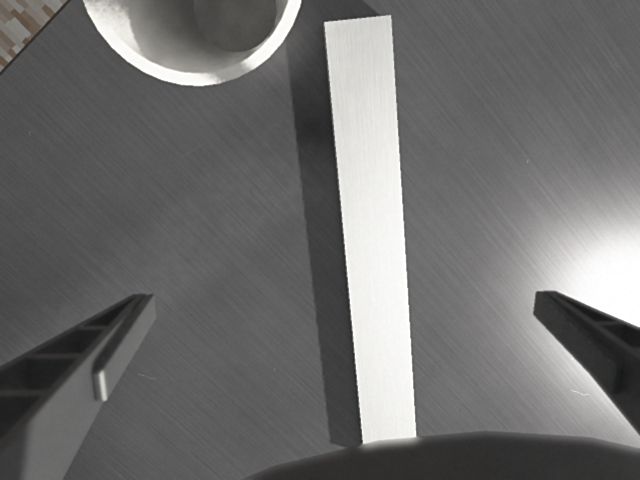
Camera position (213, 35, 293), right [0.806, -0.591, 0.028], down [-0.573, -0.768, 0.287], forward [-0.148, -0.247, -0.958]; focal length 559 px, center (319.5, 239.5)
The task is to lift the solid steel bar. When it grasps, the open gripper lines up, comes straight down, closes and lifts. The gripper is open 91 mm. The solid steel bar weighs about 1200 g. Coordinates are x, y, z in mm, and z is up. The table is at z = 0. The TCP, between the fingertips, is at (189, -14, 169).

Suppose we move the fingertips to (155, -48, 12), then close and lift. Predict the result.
A finger hits the solid steel bar on the way in.

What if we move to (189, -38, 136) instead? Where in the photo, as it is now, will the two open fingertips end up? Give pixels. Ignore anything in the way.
(235, 322) and (531, 319)

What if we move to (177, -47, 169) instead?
(206, 429) and (557, 424)

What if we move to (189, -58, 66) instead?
(283, 287) and (491, 285)

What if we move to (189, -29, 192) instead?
(175, 404) and (612, 398)
